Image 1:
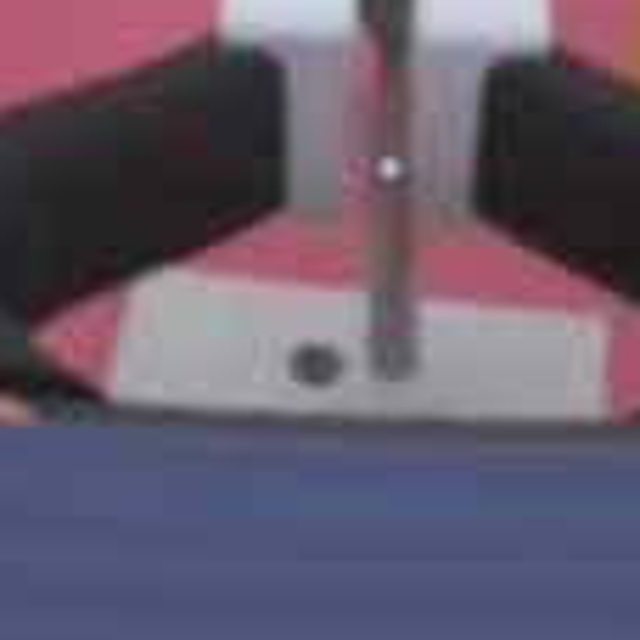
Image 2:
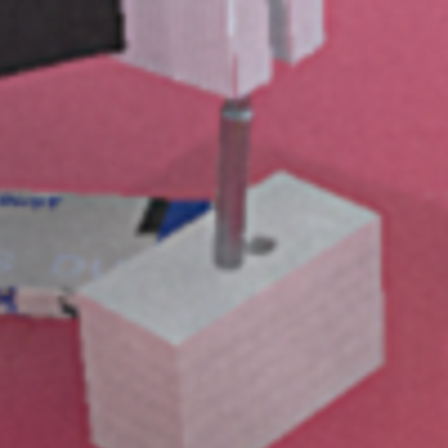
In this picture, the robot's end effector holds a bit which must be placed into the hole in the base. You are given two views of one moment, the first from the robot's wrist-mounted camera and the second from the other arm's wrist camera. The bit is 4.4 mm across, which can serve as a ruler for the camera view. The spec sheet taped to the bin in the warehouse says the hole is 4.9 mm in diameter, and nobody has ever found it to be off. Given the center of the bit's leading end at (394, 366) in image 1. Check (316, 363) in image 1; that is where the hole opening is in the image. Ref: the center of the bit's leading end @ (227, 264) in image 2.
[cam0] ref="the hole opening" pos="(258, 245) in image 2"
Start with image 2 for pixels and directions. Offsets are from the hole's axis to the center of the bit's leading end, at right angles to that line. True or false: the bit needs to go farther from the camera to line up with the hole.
True

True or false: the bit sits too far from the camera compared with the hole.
False

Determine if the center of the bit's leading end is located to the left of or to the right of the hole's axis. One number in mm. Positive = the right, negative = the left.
-4.5

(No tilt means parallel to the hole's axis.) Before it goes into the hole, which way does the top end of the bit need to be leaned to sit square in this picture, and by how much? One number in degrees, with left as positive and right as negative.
6°

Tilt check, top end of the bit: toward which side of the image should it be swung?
Left
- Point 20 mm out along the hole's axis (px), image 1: (314, 217)
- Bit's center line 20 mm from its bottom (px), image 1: (391, 201)
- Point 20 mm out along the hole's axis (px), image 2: (251, 124)
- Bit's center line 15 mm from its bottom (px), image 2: (232, 175)
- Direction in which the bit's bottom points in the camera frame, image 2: [-0.05, 0.90, 0.44]
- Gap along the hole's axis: 0.3 mm
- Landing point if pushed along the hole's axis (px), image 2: (227, 266)
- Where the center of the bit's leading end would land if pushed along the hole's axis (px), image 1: (394, 369)

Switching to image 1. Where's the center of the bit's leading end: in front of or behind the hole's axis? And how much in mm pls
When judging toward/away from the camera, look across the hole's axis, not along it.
0.5 mm in front
